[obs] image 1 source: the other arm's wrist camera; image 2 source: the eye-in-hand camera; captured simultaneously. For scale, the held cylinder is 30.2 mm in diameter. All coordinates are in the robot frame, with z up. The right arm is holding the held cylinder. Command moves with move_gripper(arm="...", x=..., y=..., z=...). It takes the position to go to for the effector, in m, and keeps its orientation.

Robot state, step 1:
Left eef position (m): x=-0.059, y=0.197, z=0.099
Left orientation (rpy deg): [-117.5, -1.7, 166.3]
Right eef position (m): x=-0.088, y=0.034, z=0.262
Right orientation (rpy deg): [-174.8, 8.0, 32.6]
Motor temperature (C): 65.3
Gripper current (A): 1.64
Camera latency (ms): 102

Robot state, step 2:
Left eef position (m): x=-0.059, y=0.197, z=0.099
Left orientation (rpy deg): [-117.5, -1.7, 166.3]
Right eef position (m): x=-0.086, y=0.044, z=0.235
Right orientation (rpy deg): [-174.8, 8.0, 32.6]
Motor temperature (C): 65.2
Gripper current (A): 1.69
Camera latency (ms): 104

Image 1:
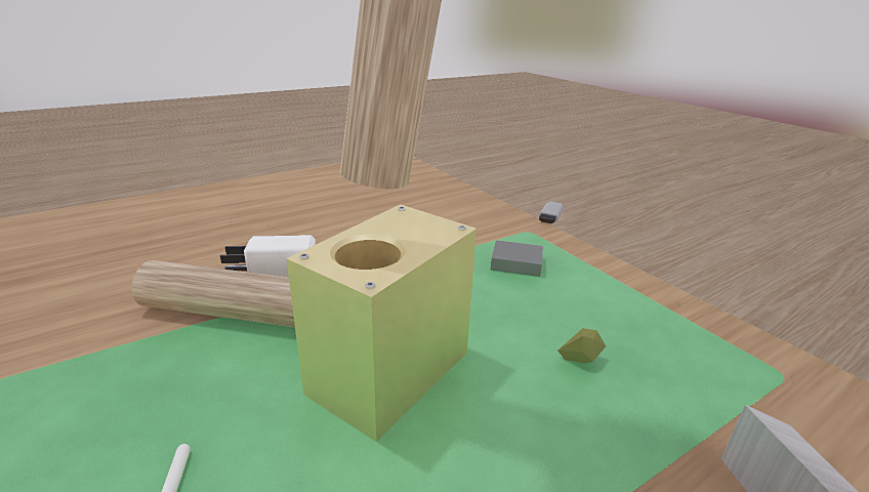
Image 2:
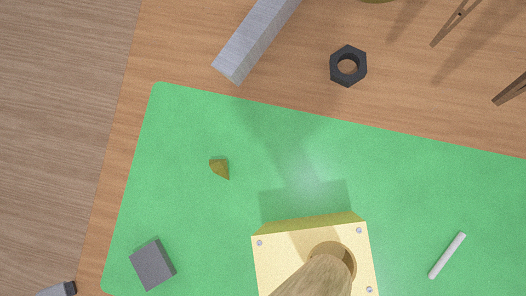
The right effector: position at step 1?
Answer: x=-0.088, y=0.034, z=0.262

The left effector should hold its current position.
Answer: move_gripper(arm="left", x=-0.059, y=0.197, z=0.099)
